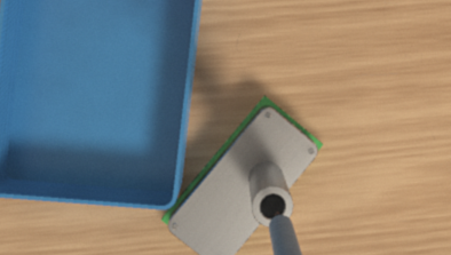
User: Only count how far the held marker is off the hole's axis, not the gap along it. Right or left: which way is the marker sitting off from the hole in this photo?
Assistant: right
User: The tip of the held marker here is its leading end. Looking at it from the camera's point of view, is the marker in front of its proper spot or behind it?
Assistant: behind
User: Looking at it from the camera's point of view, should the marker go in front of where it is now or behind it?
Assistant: front
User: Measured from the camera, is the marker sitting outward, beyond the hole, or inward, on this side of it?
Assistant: Outward
